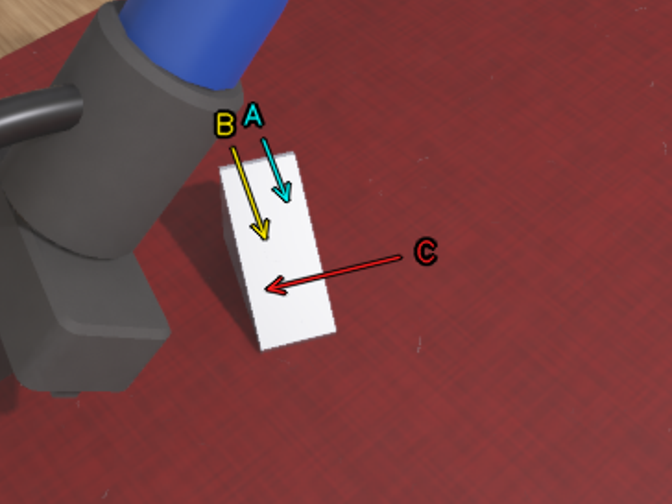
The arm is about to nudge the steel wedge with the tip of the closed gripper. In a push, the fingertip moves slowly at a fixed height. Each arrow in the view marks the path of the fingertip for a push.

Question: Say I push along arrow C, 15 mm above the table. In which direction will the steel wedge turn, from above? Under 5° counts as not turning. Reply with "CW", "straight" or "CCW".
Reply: CW
